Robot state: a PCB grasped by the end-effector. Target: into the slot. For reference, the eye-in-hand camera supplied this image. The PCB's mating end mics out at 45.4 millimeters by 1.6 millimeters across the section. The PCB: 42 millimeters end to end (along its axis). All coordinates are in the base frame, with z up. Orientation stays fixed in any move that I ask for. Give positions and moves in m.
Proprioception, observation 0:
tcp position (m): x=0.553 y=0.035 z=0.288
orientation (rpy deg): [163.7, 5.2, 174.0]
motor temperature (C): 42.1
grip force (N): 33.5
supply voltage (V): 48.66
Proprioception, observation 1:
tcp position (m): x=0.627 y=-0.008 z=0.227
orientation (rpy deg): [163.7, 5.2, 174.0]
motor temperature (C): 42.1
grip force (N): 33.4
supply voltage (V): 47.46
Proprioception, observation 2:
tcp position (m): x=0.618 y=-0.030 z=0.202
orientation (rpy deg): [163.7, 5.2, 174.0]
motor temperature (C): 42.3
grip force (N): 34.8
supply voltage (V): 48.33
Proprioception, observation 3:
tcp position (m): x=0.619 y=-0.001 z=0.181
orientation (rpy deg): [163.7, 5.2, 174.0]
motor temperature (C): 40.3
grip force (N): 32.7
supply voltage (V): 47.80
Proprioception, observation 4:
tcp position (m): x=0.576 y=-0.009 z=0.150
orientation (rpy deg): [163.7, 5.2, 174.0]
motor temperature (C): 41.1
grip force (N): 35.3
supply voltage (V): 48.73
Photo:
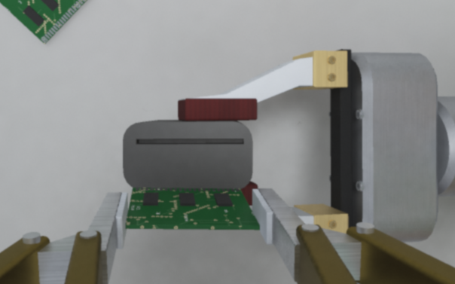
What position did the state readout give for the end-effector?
x=0.576 y=-0.009 z=0.150
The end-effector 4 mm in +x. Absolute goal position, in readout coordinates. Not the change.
x=0.580 y=-0.009 z=0.150
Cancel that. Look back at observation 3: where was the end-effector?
x=0.619 y=-0.001 z=0.181
